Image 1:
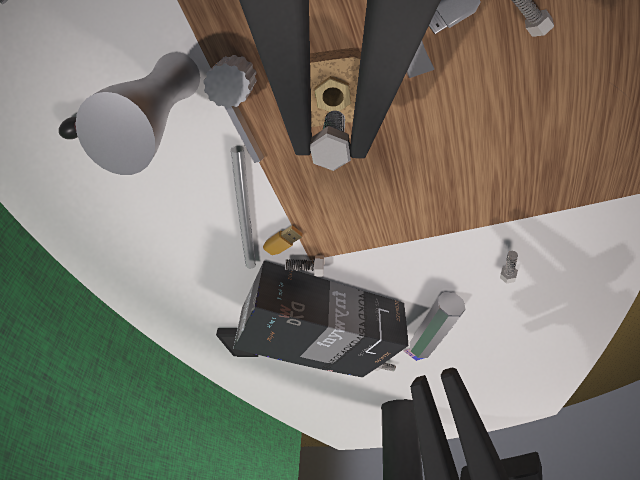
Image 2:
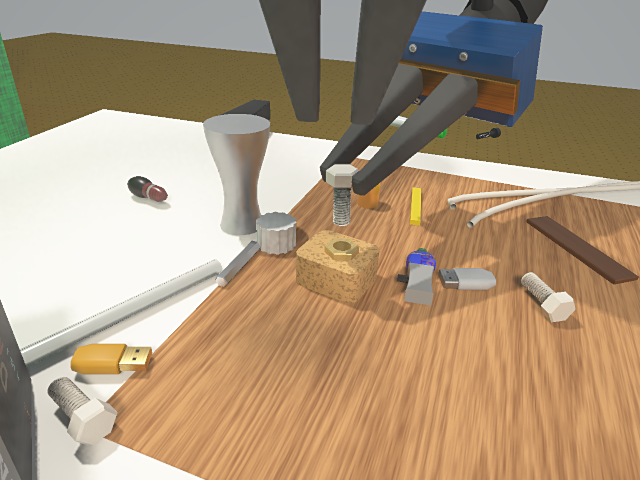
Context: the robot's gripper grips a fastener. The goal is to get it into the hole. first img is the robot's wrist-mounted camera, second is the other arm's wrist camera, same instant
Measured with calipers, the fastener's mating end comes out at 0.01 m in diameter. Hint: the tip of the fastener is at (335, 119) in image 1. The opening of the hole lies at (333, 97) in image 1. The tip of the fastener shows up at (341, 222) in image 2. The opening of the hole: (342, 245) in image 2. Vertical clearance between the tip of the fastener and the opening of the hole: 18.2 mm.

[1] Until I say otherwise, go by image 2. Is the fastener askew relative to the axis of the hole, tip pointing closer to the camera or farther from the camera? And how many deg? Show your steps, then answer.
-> Tip at (341, 222)
30 mm back along its center line: (342, 172)
If it were straight, that would be at (345, 173)
The difference has a component of 0.4 px farther from the camera
At about 0.73 px/mm, that's 0.4 / 0.73 = 0.5 mm
Its rear end leans asin(0.5 / 30) = 1° that way, so its tip points closer to the camera
Answer: 1° closer

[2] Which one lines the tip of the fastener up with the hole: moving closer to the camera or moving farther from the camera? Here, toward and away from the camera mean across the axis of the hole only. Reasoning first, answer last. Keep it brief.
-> Image 2: tip at (341, 222), hole at (342, 245)
Image 1: tip at (335, 119), hole at (333, 97)
Let g be the gap along the axis, d the offset away from image 2's camera, and s the offset to the right in image 2
s ≈ -1.3 mm
In image 2 it looks 13.3 mm out along the axis: 0.85 g + 0.52 d = 13.3
In image 1 it looks 10.8 mm out along the axis: 0.37 g - 0.75 d - 0.55 s = 10.8
Solving: g = 18.3 mm, d = -4.4 mm
Answer: Farther

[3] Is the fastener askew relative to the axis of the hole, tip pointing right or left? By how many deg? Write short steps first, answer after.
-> Tip at (341, 222)
30 mm back along its center line: (342, 172)
If it were straight, that would be at (345, 173)
The difference has a component of 2.5 px left
At about 1.86 px/mm, that's 2.5 / 1.86 = 1.3 mm
Its rear end leans asin(1.3 / 30) = 2° that way, so its tip points right
Answer: 2° right

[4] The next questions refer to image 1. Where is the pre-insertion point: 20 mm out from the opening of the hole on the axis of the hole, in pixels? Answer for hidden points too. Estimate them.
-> (332, 112)

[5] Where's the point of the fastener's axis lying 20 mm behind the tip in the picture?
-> (332, 139)

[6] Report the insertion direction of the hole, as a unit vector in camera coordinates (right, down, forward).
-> [0.05, -0.71, 0.70]

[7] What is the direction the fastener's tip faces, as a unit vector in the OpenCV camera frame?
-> [0.10, -0.72, 0.69]

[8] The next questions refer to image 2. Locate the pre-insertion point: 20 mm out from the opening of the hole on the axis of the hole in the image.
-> (344, 216)

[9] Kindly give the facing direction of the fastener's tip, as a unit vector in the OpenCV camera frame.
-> [0.00, 0.87, 0.49]

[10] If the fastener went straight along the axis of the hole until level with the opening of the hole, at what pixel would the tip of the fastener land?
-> (339, 249)

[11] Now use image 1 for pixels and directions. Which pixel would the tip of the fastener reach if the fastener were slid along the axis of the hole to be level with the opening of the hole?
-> (335, 104)
